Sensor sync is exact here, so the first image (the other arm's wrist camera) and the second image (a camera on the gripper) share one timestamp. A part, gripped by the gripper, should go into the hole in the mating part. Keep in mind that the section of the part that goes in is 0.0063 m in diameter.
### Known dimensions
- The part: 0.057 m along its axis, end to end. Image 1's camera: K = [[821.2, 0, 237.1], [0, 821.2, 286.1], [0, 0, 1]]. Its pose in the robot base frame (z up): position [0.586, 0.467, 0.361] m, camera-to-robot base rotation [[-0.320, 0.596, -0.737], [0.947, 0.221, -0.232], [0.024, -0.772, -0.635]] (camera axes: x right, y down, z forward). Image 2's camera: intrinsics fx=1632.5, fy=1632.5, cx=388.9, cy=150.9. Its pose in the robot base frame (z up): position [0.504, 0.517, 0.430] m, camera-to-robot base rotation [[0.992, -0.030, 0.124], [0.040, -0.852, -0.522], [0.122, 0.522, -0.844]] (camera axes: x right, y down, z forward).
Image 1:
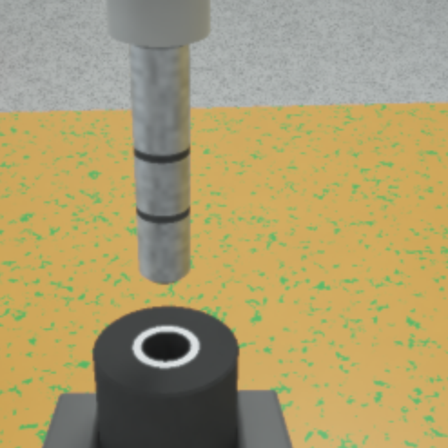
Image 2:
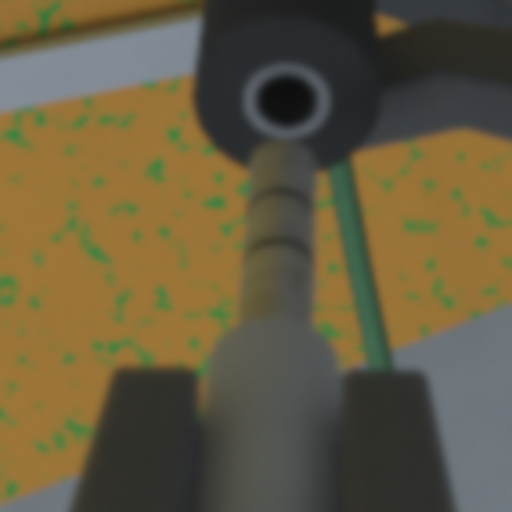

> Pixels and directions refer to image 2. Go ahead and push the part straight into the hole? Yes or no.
Yes. It's lined up and straight, so push it straight in.

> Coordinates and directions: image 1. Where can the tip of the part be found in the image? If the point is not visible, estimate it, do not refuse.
x=164, y=274

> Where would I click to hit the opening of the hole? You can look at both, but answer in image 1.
x=166, y=346

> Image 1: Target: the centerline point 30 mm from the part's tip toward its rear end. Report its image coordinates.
x=159, y=30

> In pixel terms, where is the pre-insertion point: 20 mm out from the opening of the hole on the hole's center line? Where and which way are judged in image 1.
x=162, y=212

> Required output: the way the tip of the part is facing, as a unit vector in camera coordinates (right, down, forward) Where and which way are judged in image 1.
[-0.03, 0.83, 0.56]

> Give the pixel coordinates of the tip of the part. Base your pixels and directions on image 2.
x=283, y=162

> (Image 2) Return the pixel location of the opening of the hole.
x=286, y=101

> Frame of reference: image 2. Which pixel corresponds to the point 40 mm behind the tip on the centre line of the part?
x=269, y=456

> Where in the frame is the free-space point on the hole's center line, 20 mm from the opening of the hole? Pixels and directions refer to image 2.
x=282, y=215

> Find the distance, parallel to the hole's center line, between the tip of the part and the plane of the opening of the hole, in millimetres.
11.2 mm

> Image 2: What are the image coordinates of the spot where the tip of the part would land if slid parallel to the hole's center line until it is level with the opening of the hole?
x=286, y=101

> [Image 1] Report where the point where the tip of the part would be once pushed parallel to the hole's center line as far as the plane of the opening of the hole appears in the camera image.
x=166, y=346

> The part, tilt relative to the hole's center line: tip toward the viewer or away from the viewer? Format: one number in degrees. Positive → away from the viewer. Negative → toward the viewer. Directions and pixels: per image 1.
0
